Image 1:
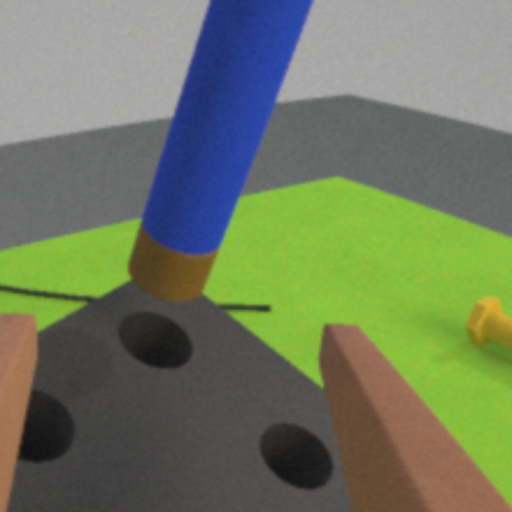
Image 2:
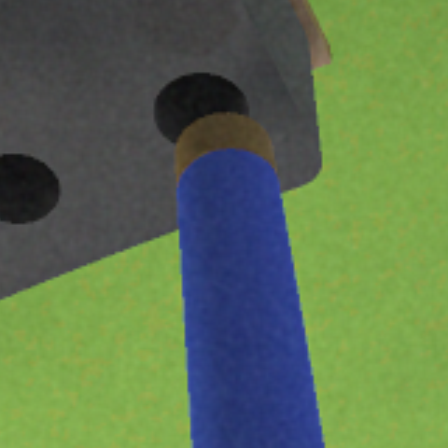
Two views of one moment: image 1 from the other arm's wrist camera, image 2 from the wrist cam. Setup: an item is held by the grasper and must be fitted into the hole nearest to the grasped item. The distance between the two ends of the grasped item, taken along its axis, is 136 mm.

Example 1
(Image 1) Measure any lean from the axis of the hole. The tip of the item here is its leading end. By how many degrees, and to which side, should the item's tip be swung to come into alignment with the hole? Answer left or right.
5 degrees, left
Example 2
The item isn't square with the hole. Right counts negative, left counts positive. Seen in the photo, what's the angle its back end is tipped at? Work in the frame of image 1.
5°
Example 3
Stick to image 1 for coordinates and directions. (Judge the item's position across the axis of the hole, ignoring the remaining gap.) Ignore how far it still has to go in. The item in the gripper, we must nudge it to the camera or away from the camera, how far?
To the camera, 2.2 mm.
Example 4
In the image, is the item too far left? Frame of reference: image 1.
Yes
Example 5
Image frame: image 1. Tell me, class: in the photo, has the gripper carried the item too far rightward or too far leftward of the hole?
It has carried it too far leftward.
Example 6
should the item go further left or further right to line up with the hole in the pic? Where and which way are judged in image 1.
further right
